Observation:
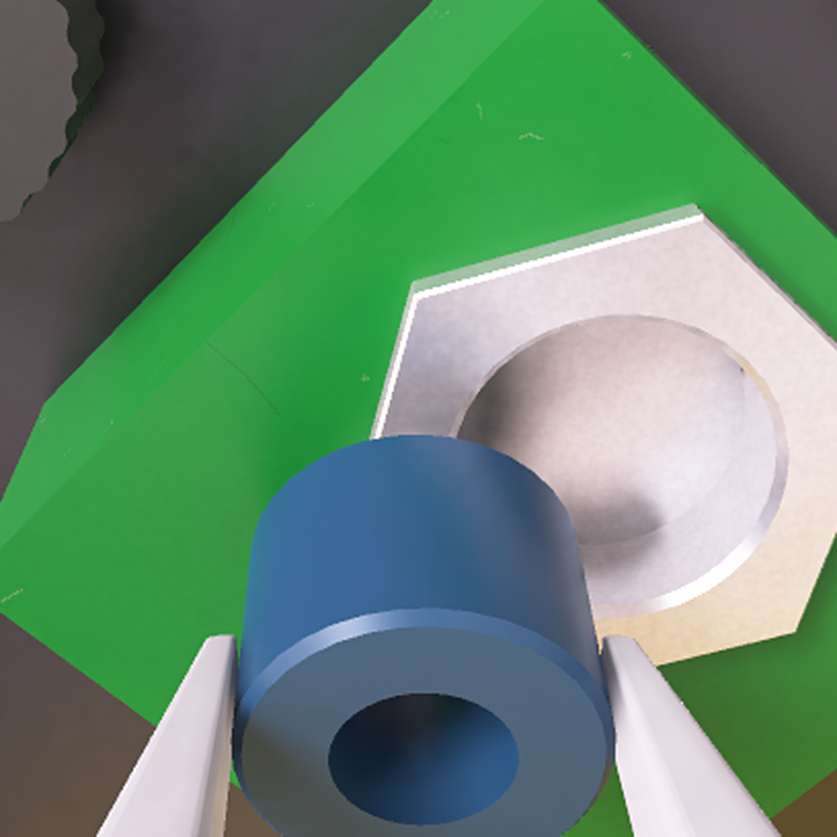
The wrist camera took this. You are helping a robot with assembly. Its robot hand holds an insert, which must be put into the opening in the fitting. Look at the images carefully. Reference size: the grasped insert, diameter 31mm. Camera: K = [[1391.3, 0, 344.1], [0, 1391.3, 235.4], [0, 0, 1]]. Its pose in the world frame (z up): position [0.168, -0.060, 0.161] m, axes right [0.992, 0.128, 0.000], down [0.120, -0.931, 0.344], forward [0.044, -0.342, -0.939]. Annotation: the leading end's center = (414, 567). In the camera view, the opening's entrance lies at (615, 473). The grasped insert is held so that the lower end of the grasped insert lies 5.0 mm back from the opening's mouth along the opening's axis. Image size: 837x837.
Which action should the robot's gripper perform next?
Tilt the insert's back end 2.6 degrees right and 8.3 degrees closer to the camera, pivoting on its leading end. Move the insert 20.4 mm right and 2.7 mm closer to the camera. Then push it straight in.
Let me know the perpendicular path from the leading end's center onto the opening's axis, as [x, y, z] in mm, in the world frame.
[18.2, 9.6, 0.0]
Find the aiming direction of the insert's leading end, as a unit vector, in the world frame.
[-0.01, 0.15, -0.99]
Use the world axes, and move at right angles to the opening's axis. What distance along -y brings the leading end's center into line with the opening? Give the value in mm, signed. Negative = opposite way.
-9.6
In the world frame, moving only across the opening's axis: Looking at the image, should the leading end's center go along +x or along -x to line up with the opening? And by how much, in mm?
+x, 18.2 mm
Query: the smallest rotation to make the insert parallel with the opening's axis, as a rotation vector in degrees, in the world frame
[-9, 0, 0]
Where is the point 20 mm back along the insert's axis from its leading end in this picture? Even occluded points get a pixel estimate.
(422, 737)
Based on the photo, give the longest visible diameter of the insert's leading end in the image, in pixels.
329 px
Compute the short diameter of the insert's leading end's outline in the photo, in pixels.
249 px
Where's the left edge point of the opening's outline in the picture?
(455, 504)
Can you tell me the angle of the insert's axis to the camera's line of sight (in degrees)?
42.2 degrees
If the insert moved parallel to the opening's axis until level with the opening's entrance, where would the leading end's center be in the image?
(411, 538)
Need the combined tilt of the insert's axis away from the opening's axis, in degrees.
8.7 degrees
